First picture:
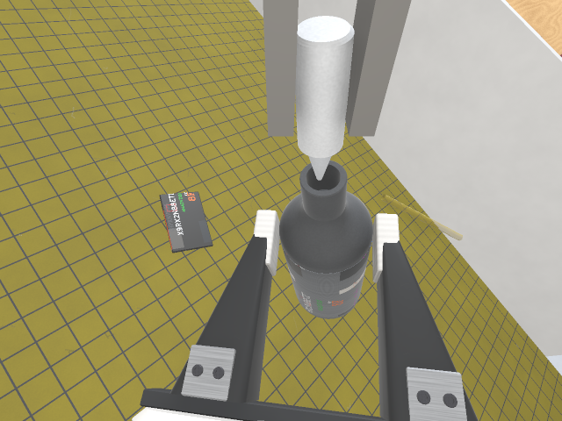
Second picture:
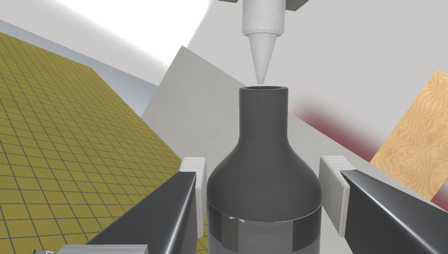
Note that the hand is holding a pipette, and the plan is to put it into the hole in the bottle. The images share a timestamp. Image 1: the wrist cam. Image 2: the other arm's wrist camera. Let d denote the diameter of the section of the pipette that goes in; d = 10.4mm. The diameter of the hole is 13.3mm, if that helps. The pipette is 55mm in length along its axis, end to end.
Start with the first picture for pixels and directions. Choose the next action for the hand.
Tilt the pipette's tail end 3° left and 3° toward the camera, pivoting on its tip. Move the pipette 1.5 mm right and 1.7 mm away from the camera. Then slide it straight in.
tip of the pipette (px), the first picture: [319, 178]
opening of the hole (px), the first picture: [323, 177]
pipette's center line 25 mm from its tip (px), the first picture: [320, 125]
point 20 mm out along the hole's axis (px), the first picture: [321, 140]
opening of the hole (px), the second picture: [263, 87]
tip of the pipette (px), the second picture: [260, 84]
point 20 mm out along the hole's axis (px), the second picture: [263, 32]
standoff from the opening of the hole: 1.6 mm
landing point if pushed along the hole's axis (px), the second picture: [260, 88]
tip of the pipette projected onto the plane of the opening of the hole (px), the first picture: [319, 180]
